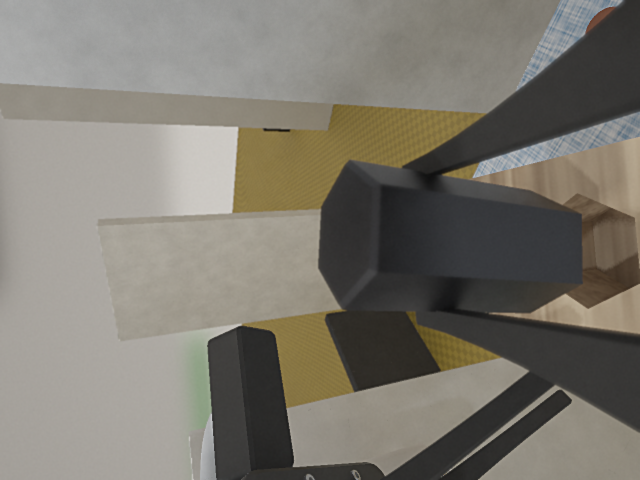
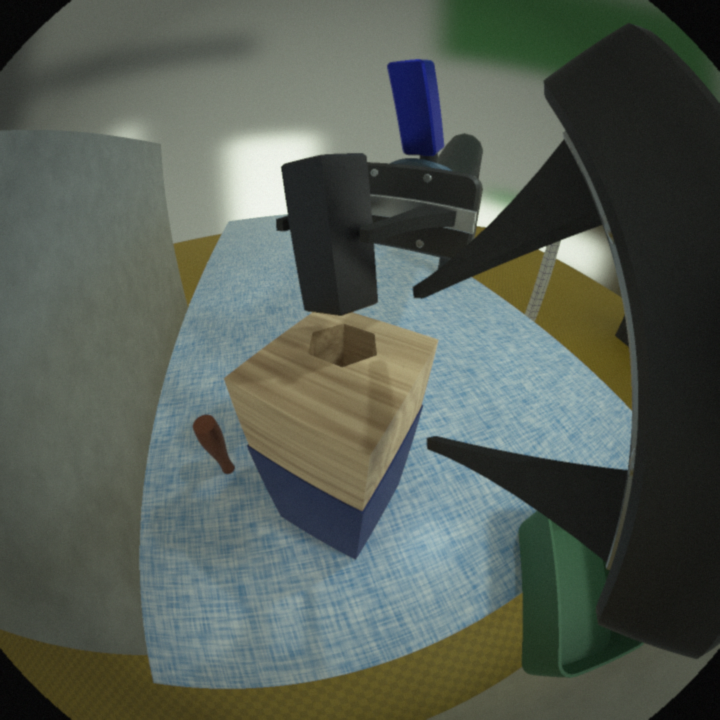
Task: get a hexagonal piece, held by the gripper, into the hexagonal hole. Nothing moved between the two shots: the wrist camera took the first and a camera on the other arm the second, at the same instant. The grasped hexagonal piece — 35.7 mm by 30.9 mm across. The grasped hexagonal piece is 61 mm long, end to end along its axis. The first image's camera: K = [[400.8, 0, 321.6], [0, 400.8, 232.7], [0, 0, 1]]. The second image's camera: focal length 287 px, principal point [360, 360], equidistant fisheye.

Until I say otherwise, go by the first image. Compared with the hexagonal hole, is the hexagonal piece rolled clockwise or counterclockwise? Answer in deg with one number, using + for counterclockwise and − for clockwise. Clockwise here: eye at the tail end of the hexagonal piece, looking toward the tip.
1
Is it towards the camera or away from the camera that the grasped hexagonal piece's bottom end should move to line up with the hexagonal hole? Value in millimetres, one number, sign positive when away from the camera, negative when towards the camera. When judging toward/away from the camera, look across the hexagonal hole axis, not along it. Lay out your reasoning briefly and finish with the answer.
The first image: tip at [533, 251], hexagonal hole at [582, 250]
The second image: tip at [341, 300], hexagonal hole at [343, 343]
Let g be the gap along the axis, d the offset away from the first image's camera, and s the offset downward in the first image
s ≈ -1.6 mm
In the first image it looks 11.9 mm out along the axis: 0.58 g + 0.81 d + 0.01 s = 11.9
In the second image it looks 18.9 mm out along the axis: 0.82 g - 0.52 d - 0.25 s = 18.9
Solving: g = 21.9 mm, d = -1.0 mm
Answer: 1.0
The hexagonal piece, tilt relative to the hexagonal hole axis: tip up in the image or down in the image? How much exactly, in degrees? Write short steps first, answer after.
Tip at [533, 251]
50 mm back along its center line: [382, 236]
If it were straight, that would be at [383, 267]
The difference has a component of 30.5 px up in the image
At about 4.11 px/mm, that's 30.5 / 4.11 = 7.4 mm
Its tail end leans asin(7.4 / 50) = 9° that way, so its tip points down in the image
Answer: 9° down
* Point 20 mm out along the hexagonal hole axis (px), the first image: [535, 256]
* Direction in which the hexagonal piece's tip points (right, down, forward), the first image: [0.93, 0.09, 0.36]
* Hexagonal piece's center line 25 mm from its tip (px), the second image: [334, 245]
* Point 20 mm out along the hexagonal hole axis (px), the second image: [343, 306]
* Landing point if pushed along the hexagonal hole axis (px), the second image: [341, 341]
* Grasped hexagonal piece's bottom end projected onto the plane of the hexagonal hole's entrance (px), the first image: [585, 245]
